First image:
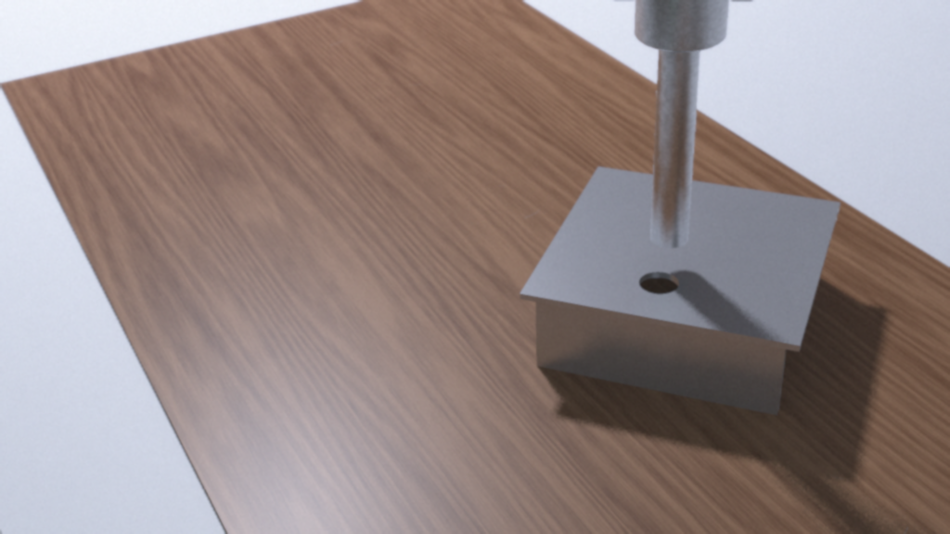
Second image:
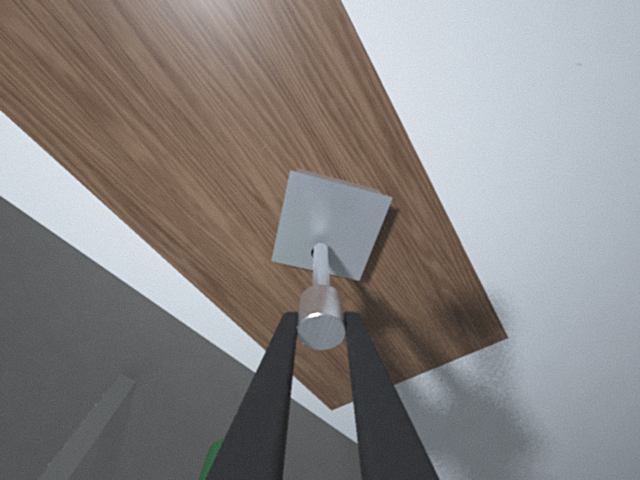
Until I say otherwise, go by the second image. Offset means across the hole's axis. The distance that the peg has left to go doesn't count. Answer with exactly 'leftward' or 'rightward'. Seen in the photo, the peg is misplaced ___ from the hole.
rightward

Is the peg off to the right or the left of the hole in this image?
The right

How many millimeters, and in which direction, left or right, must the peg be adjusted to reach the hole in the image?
2 mm, left

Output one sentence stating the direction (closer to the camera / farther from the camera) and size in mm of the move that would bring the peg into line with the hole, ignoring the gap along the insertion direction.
Move it 8 mm farther from the camera.
